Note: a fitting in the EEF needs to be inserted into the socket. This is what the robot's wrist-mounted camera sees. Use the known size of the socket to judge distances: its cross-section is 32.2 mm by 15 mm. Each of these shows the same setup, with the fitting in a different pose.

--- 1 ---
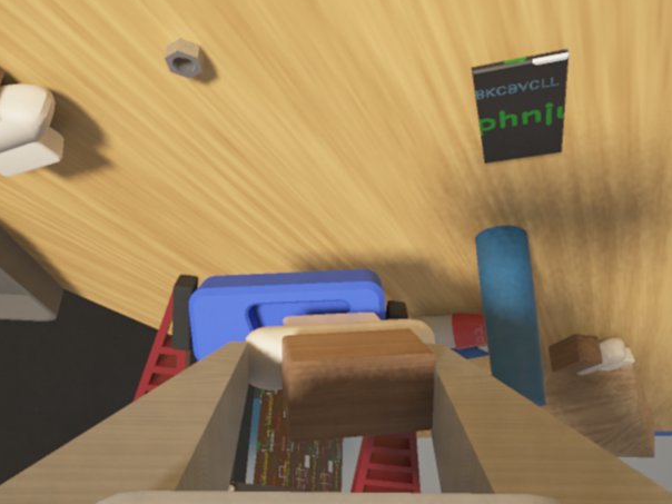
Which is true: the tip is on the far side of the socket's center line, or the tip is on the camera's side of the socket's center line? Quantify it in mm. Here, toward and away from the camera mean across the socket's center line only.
2 mm to the camera's side

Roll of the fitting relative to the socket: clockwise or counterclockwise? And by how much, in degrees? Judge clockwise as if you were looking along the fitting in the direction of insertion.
3.2 degrees clockwise
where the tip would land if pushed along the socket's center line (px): [329, 325]

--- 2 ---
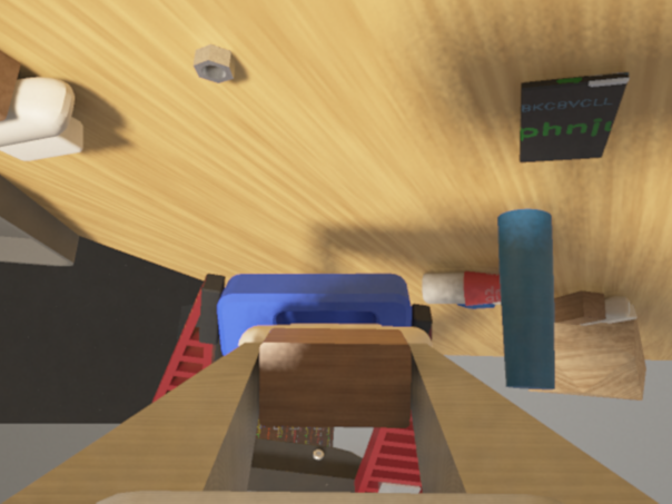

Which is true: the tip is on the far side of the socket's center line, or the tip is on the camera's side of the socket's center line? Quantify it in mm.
2 mm to the camera's side

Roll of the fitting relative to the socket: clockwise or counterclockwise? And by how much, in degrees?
1.2 degrees clockwise
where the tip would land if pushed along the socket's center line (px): [336, 329]

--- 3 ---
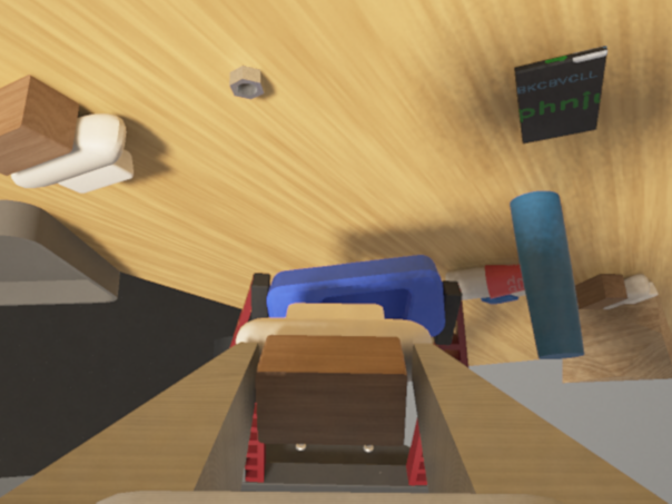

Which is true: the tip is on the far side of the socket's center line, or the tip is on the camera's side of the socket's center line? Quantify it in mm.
11 mm to the camera's side

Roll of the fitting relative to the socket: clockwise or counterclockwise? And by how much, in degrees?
7.7 degrees clockwise
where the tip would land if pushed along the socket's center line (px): [335, 287]

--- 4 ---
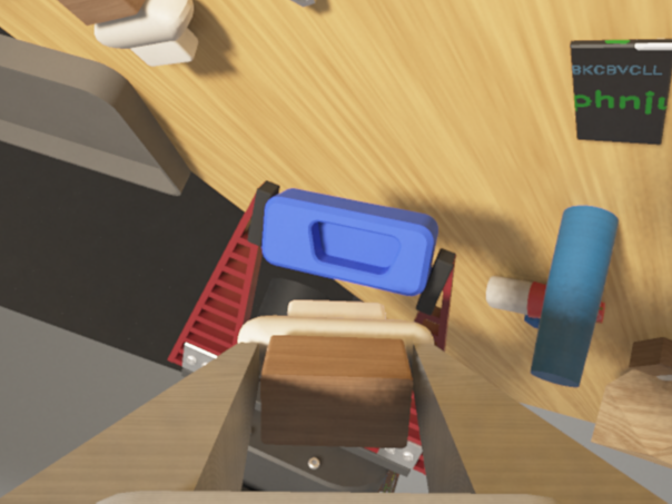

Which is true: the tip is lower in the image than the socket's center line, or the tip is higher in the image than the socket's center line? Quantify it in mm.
11 mm lower

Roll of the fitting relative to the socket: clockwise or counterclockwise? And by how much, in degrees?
4.7 degrees counterclockwise
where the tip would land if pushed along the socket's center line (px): [362, 279]

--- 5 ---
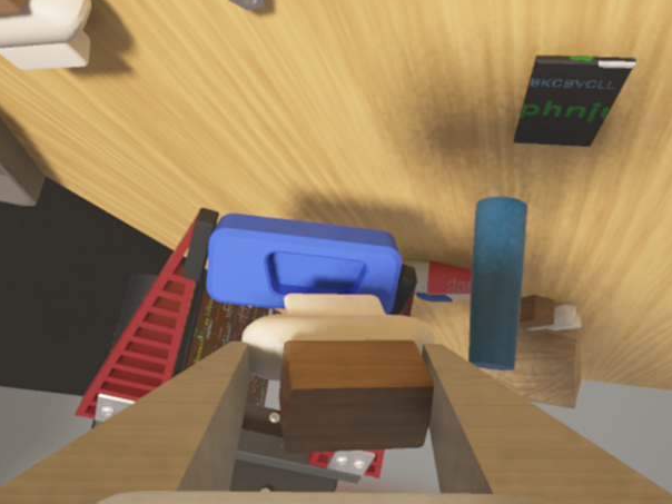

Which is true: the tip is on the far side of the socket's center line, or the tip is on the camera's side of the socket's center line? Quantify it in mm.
4 mm to the far side

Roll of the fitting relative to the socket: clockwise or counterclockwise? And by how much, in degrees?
1.2 degrees counterclockwise
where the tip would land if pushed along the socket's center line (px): [329, 288]
